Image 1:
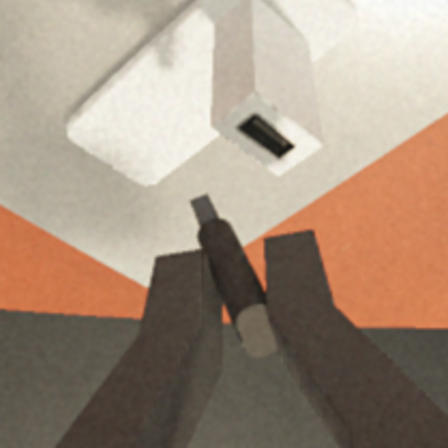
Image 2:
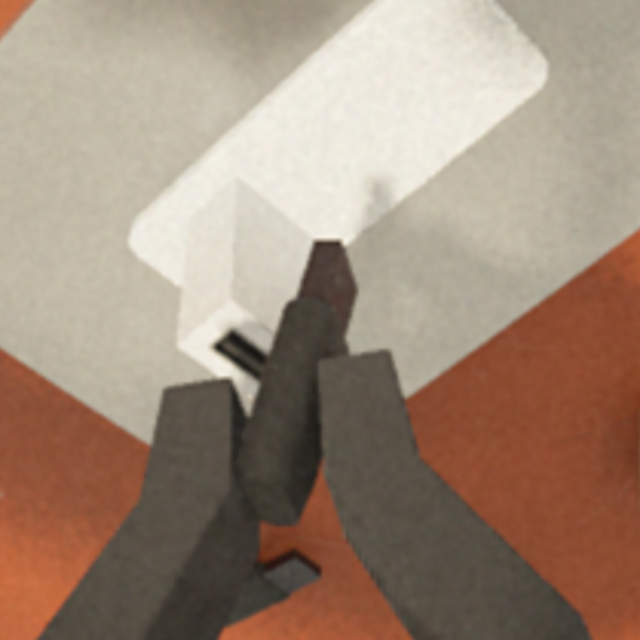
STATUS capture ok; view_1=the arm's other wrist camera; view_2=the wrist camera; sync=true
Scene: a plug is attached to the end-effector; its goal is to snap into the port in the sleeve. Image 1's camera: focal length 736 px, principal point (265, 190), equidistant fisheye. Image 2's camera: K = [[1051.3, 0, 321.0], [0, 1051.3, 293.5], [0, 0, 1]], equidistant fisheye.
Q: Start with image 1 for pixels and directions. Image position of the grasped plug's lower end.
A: (205, 217)
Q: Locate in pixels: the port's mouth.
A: (267, 137)
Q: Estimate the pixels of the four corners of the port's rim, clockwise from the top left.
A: (236, 127), (255, 113), (297, 146), (279, 159)
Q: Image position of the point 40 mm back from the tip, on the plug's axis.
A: (258, 330)
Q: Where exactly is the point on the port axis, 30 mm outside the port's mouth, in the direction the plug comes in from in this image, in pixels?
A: (273, 249)
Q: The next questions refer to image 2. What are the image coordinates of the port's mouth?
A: (250, 358)
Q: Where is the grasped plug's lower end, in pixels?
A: (336, 264)
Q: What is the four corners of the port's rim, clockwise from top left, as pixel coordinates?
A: (210, 347), (232, 328), (289, 370), (267, 387)
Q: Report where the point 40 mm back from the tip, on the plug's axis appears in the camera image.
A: (267, 501)
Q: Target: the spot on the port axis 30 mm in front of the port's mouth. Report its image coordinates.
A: (249, 497)
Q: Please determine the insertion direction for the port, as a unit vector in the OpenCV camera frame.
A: [-0.05, -0.61, 0.79]
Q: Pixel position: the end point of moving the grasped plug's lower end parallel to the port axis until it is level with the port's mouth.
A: (335, 252)
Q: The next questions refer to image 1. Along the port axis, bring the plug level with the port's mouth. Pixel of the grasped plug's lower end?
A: (206, 206)
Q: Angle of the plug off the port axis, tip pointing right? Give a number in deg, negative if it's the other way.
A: -15
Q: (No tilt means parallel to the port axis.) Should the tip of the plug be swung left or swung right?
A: It should be swung right.
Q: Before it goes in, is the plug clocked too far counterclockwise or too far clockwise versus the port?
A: clockwise
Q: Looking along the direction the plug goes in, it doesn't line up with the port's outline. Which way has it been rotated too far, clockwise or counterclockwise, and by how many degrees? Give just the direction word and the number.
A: clockwise 32
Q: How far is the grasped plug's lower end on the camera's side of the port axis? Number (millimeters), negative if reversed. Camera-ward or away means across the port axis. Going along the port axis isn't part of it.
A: -21
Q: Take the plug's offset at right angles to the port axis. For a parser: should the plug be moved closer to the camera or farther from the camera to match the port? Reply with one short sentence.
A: It should be moved closer to the camera.
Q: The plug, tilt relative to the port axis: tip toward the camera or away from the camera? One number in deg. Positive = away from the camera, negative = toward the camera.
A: 15
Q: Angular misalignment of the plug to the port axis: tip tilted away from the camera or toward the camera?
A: away
